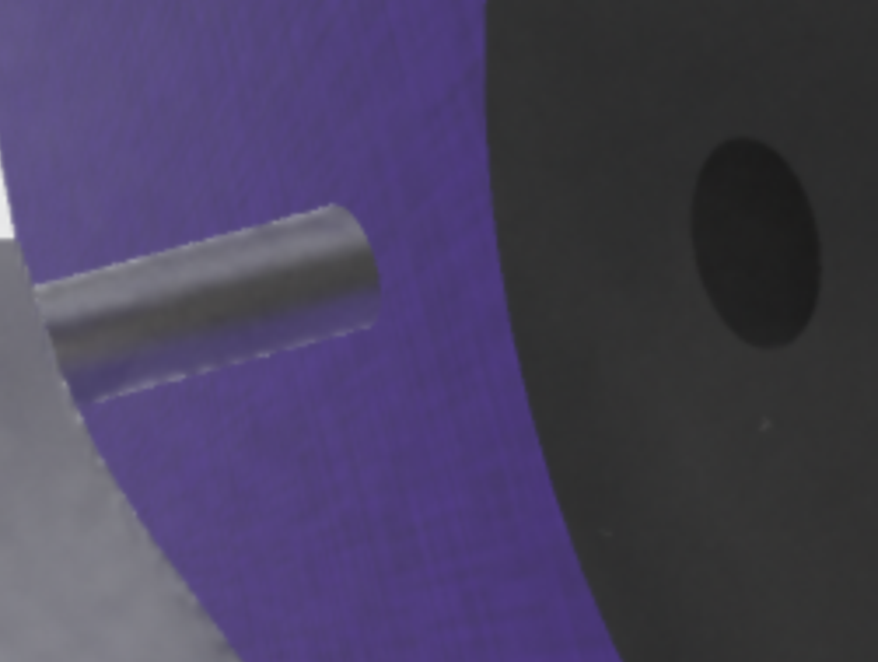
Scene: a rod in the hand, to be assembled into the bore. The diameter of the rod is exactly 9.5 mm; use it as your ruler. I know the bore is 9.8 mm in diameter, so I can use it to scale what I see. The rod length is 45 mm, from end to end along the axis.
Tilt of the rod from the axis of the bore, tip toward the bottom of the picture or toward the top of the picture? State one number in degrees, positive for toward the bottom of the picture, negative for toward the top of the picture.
-6
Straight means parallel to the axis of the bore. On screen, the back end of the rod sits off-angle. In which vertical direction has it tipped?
Down
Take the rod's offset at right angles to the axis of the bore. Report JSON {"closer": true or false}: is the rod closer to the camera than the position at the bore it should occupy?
{"closer": false}
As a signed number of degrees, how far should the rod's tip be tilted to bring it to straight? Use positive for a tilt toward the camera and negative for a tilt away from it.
+4°
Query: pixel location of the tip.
x=349, y=266
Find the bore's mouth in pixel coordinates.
x=751, y=243
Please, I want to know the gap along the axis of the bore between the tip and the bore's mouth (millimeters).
2.4
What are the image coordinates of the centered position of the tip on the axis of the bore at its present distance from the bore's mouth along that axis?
x=698, y=252
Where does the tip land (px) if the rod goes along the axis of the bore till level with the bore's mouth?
x=381, y=261
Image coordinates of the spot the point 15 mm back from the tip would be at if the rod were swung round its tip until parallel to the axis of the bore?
x=149, y=298
